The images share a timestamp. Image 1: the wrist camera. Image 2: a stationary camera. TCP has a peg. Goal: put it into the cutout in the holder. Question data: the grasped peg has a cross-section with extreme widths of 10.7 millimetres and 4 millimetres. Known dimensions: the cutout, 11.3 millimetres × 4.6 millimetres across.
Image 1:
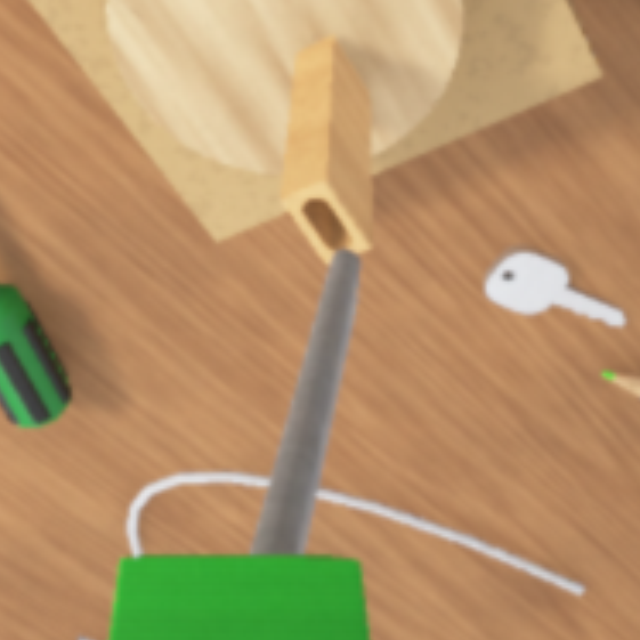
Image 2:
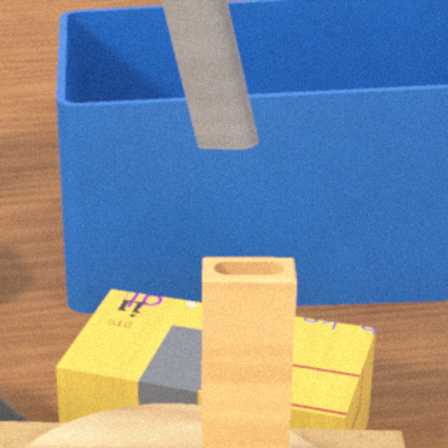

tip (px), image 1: x=343, y=283
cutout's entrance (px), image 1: x=327, y=225
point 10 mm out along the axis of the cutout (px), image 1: x=325, y=267
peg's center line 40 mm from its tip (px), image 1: x=294, y=487
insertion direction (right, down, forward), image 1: [0.10, -0.55, 0.83]
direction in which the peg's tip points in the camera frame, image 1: [0.21, -0.37, 0.90]
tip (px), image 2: x=228, y=143
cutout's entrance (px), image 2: x=248, y=268
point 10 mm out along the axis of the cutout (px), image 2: x=250, y=212
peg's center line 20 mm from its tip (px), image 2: x=199, y=24
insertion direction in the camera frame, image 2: [0.08, 0.87, 0.49]
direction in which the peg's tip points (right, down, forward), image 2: [0.30, 0.85, 0.44]
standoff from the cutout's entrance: 0.0197 m
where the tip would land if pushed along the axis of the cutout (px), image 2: x=226, y=253
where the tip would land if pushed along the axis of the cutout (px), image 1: x=345, y=196
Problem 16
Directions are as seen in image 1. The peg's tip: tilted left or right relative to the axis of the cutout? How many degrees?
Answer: right, 6.6°
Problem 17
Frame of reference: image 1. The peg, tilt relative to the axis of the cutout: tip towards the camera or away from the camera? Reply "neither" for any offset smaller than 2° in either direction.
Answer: away
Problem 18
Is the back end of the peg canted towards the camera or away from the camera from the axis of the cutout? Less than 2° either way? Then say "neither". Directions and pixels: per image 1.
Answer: towards
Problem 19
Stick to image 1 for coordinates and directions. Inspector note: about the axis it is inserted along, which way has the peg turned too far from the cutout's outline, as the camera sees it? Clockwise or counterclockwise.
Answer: clockwise
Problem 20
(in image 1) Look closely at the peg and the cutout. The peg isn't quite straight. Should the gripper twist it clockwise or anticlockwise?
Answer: anticlockwise
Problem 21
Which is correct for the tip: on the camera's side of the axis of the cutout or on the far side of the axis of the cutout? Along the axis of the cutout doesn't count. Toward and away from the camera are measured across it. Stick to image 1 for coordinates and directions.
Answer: camera's side
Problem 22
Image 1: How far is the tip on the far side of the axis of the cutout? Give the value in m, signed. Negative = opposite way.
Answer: -0.0056
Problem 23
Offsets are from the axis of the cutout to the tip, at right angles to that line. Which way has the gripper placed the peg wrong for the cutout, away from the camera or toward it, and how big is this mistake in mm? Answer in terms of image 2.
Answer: Away from the camera, 5.0 mm.
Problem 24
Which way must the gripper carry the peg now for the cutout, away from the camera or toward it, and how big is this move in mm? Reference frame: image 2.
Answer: Toward the camera, 5.0 mm.
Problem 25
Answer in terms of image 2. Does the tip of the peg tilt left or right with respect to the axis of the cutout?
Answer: right
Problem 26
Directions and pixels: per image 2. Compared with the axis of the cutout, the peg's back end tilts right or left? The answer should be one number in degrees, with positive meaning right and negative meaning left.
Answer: -13.1
